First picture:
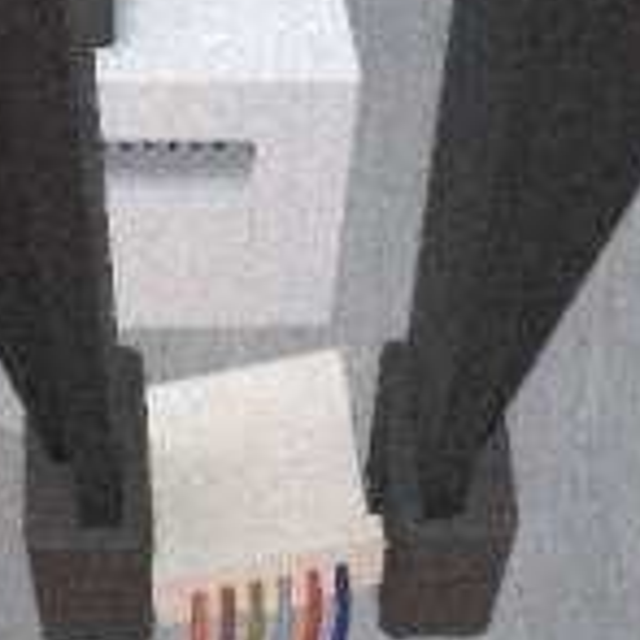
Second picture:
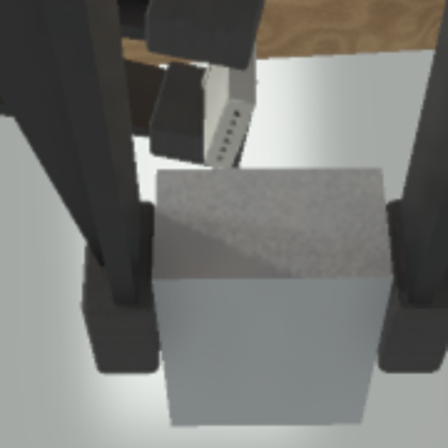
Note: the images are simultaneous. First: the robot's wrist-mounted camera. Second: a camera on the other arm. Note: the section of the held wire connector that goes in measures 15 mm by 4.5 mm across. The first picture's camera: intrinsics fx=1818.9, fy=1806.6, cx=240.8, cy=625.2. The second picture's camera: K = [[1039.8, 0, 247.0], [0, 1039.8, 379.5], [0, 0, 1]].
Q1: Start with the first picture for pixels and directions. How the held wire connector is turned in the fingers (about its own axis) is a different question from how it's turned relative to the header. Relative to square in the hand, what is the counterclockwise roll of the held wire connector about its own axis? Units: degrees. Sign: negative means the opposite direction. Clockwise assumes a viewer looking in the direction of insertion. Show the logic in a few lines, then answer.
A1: Across its leading end, its midline runs from (149, 406) to (344, 366)
Square in the fingers, that would run from (146, 392) to (345, 380)
So it's rolled about 12° counterclockwise
Final answer: 12

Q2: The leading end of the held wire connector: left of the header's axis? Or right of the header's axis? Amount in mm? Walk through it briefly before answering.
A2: Leading end at (246, 386), header at (162, 166)
Gap along the axis ≈ 27.3 mm
Pushed straight in, it lands at (216, 164)
Its miss has a component of 53.8 px right
Scale that way ≈ 11.85 px/mm
Offset = 53.8 / 11.85 = 4.5 mm
Final answer: right, 4.5 mm

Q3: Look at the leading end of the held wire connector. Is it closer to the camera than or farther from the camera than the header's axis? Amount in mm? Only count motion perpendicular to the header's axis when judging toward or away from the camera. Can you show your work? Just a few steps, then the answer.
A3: The first picture: leading end at (246, 386), header at (162, 166)
The second picture: leading end at (228, 136), header at (230, 265)
Let g be the gap along the axis, d the offset away from the first picture's camera, and s the offset to the right in the first picture
s ≈ 4.5 mm
In the first picture it looks 16.7 mm out along the axis: 0.6 g + 0.8 d - 0.02 s = 16.7
In the second picture it looks 19.3 mm out along the axis: 0.81 g - 0.08 d - 0.58 s = 19.3
Solving: g = 27.1 mm, d = 0.7 mm
Final answer: farther, 0.7 mm

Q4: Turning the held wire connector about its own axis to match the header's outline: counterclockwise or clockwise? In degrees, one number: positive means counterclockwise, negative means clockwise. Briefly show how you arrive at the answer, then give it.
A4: Across its leading end, its midline runs from (149, 406) to (344, 366)
Matched to the header, that would run from (146, 388) to (345, 385)
So it's rolled about 15° counterclockwise
Final answer: -15
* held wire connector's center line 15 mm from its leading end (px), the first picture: (264, 536)
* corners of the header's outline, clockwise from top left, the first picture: (69, 141), (257, 140), (253, 190), (69, 191)
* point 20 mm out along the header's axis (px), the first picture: (179, 324)
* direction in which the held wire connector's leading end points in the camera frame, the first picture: [-0.08, -0.78, 0.61]
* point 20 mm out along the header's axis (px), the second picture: (229, 152)
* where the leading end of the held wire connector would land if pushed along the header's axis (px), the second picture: (229, 284)
